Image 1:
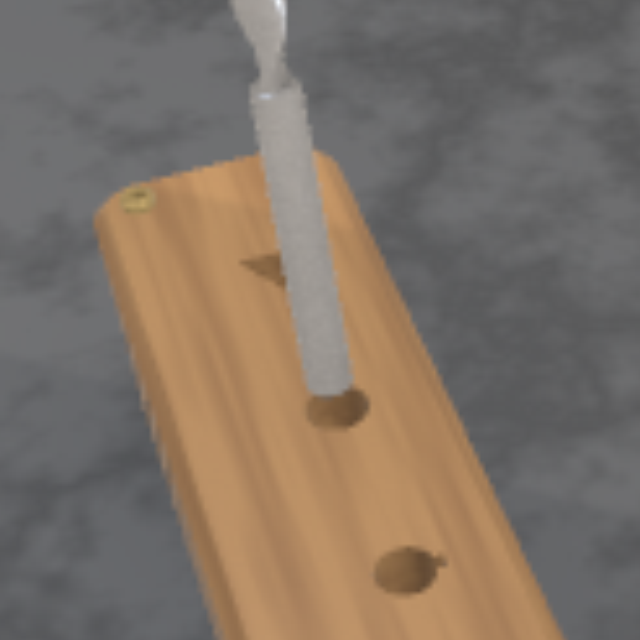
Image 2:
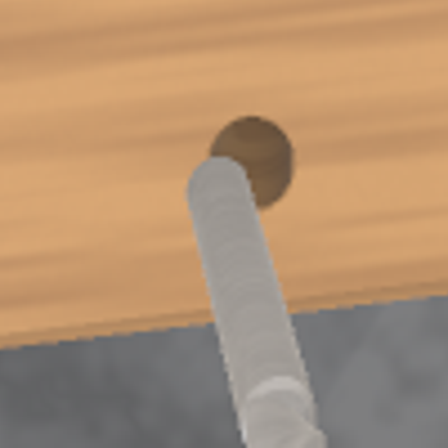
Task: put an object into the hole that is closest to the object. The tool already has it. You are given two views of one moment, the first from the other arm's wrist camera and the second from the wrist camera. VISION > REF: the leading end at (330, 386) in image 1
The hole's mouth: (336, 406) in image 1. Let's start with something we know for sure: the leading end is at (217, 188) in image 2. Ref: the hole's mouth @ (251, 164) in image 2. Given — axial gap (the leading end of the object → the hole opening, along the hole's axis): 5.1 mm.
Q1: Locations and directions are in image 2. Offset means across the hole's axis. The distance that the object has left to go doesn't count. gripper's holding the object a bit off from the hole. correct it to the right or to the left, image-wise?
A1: to the right
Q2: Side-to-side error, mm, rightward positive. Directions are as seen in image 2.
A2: -2.5 mm
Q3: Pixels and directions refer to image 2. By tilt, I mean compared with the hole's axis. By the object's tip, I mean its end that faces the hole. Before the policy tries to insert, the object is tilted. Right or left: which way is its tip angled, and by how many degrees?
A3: Left, 9 degrees
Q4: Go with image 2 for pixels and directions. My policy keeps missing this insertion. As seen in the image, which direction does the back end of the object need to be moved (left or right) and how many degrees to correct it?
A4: Left, 9 degrees
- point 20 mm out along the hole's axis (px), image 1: (309, 252)
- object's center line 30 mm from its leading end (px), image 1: (279, 109)
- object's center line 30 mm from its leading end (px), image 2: (273, 401)
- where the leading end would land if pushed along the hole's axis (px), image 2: (219, 158)
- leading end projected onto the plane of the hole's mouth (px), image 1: (337, 423)
